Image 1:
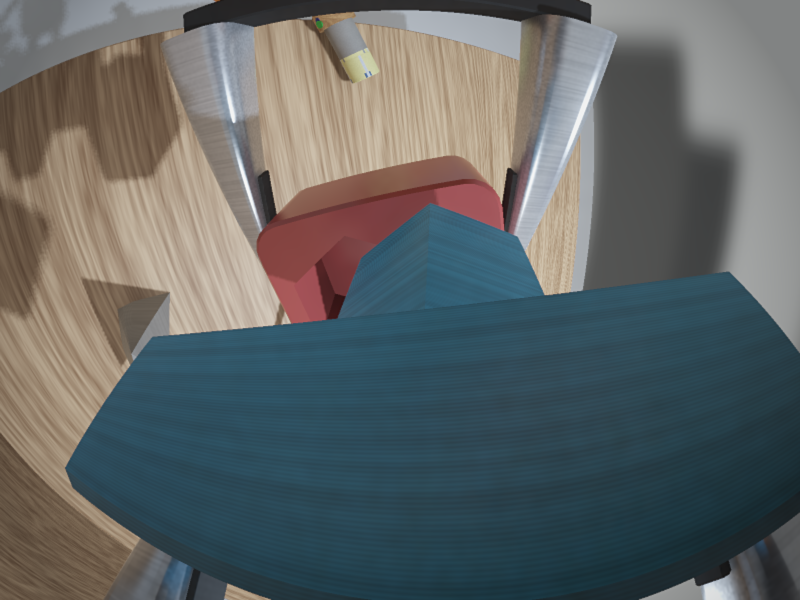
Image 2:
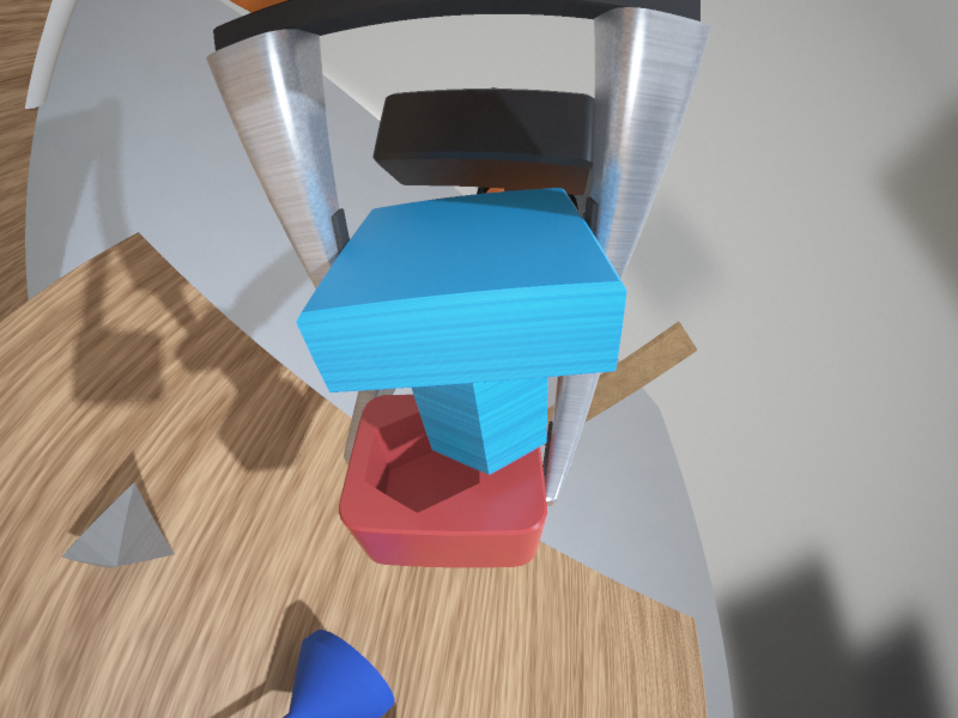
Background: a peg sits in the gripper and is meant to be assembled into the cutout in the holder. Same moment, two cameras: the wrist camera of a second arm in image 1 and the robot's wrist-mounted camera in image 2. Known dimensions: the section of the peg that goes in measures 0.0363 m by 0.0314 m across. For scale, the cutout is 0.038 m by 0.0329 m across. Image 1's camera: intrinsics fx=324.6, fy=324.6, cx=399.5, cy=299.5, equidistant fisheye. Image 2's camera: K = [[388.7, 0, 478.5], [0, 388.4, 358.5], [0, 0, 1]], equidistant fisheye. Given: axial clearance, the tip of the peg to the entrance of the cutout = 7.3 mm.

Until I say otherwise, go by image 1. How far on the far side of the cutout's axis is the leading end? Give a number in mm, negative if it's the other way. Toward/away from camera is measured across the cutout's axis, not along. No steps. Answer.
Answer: -10.9

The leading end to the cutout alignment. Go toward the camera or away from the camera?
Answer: Away

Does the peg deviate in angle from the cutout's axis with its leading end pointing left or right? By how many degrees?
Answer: 5° right

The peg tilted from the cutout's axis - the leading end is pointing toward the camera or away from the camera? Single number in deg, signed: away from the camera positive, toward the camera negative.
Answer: -1

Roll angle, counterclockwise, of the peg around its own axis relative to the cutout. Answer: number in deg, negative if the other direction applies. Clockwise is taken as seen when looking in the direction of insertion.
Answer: 0

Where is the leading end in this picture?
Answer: (444, 284)

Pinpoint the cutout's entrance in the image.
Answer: (367, 304)

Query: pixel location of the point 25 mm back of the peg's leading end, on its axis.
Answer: (446, 378)

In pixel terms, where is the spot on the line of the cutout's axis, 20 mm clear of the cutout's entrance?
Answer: (358, 364)

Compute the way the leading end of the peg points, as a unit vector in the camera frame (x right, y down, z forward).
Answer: [0.10, -0.60, 0.80]

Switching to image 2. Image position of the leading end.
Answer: (488, 421)

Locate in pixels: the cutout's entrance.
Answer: (423, 455)

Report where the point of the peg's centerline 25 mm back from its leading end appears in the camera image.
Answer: (478, 355)

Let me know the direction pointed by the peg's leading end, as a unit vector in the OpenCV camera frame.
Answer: [0.11, 0.75, 0.65]

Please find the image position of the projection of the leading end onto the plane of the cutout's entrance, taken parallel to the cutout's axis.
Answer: (488, 436)

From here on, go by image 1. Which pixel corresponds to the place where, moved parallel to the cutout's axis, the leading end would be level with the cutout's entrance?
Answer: (441, 267)

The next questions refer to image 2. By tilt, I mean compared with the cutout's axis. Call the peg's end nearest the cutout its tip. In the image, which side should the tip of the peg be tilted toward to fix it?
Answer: Left

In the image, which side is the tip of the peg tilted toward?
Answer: Right
